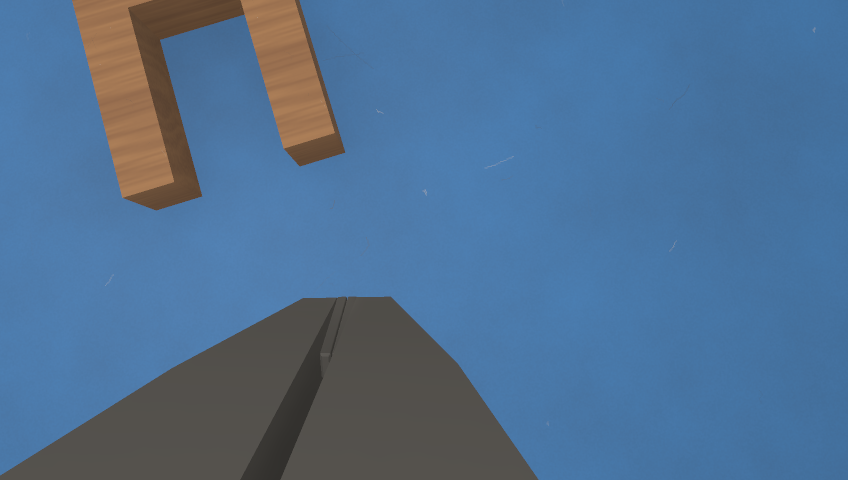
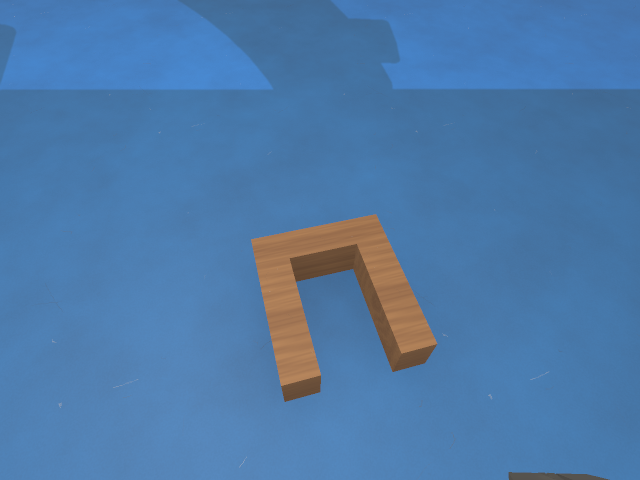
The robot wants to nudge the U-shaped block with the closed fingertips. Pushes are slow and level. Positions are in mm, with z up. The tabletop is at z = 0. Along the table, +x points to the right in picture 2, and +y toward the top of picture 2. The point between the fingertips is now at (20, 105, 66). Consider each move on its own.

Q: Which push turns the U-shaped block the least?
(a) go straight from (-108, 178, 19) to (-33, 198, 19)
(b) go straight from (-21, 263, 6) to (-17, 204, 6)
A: (a)
